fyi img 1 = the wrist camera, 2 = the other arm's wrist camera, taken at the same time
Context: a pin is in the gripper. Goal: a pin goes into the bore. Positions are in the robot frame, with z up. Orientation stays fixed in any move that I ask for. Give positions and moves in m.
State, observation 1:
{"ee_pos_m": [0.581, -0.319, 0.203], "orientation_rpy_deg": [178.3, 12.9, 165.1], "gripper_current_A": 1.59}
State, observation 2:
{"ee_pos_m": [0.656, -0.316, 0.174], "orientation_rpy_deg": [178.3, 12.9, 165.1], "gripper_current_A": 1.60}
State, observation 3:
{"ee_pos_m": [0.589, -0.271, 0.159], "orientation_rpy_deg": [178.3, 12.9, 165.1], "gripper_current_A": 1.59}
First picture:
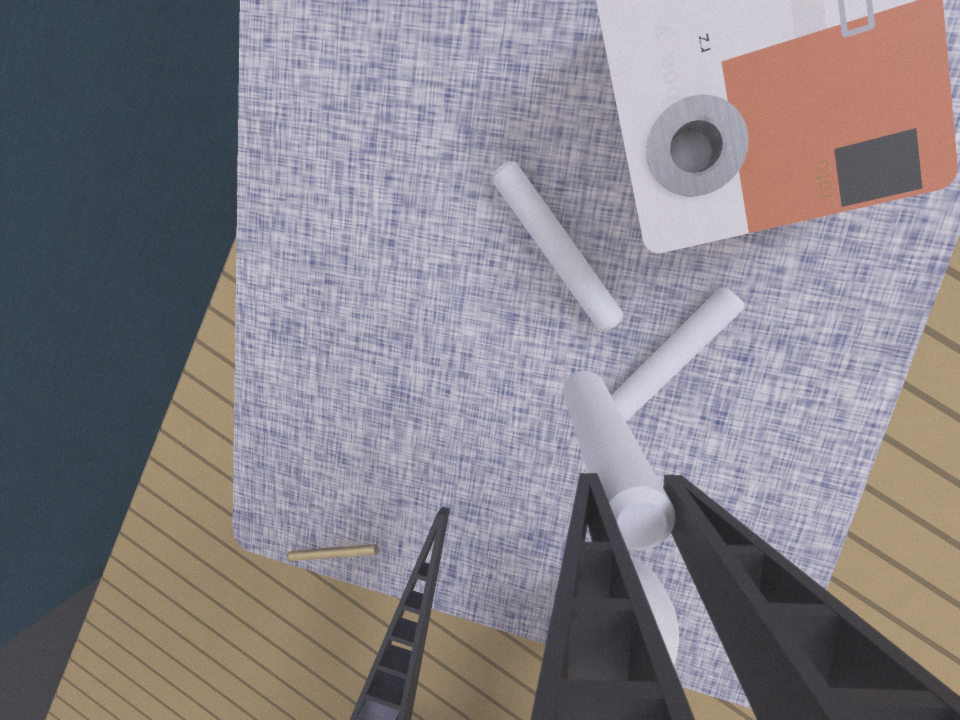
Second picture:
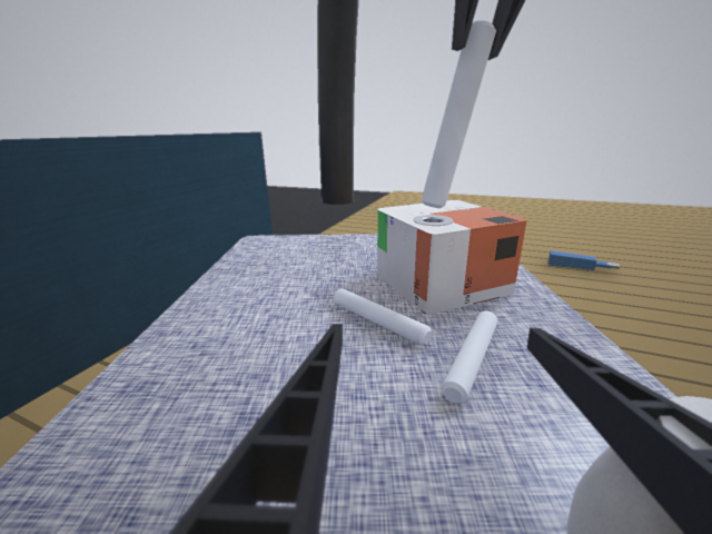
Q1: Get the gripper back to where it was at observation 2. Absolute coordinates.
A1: [0.656, -0.316, 0.174]
